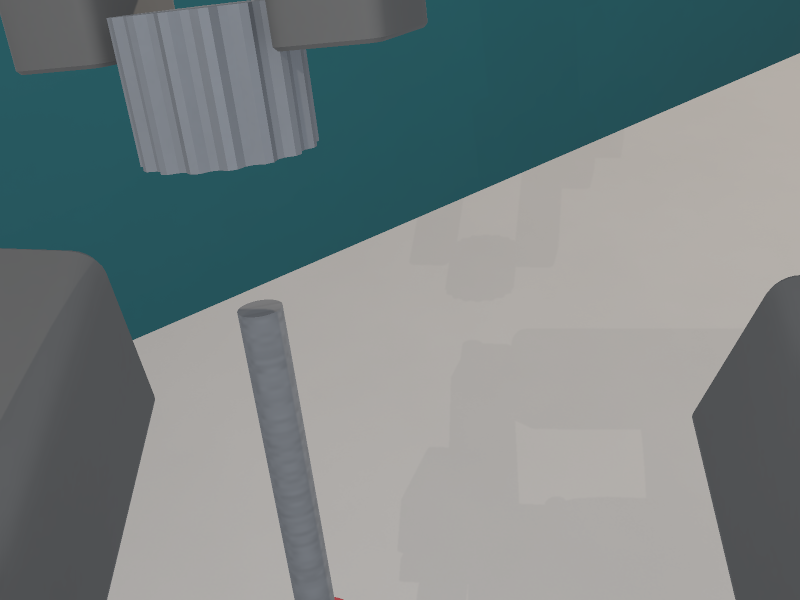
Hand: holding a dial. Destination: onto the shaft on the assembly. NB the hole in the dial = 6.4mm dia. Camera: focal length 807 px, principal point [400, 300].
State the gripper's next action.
It's lined up and straight, so slide it straight on.
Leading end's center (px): [231, 152]
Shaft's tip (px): [259, 308]
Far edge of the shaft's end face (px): [258, 300]
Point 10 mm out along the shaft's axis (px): [246, 237]
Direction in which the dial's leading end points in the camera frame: [0.11, 0.92, 0.37]
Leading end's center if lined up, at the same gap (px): [230, 152]
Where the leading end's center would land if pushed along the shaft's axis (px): [260, 308]
